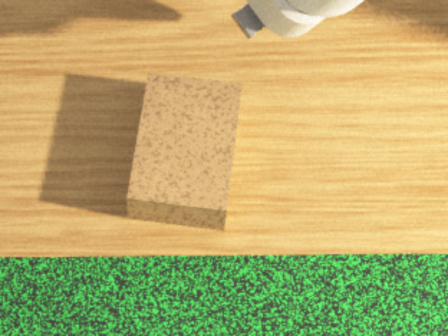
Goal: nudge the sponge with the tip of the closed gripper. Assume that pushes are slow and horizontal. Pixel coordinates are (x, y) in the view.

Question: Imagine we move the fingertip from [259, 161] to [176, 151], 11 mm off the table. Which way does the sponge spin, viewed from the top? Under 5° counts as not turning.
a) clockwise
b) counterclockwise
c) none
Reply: c
